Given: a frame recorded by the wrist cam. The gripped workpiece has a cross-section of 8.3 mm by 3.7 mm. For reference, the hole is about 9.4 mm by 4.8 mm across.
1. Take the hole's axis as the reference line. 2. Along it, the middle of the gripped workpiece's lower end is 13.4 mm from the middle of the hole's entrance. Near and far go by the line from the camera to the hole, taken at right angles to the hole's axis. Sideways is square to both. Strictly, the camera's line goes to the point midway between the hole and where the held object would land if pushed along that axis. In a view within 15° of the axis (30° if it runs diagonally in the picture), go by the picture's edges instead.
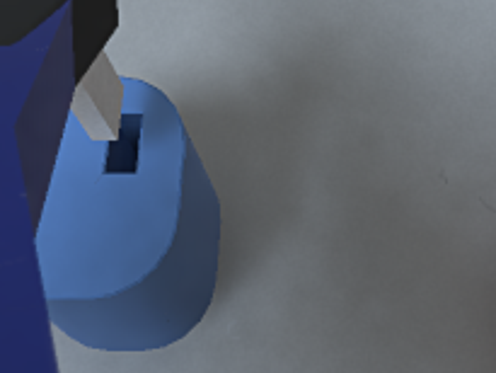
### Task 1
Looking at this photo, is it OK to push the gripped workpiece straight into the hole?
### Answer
Yes. It's lined up and straight, so slide it straight in.
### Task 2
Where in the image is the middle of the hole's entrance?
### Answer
[123, 142]
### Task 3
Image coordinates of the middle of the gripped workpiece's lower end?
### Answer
[109, 114]
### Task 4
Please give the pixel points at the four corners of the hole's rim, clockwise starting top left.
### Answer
[111, 113], [142, 113], [135, 172], [104, 172]
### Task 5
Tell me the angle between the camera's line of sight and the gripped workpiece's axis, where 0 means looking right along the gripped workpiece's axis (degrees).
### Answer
23°
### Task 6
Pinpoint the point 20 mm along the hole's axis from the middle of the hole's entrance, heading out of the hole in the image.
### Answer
[96, 99]
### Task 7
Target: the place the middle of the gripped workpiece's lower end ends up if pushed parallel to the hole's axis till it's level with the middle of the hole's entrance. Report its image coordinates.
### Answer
[126, 142]
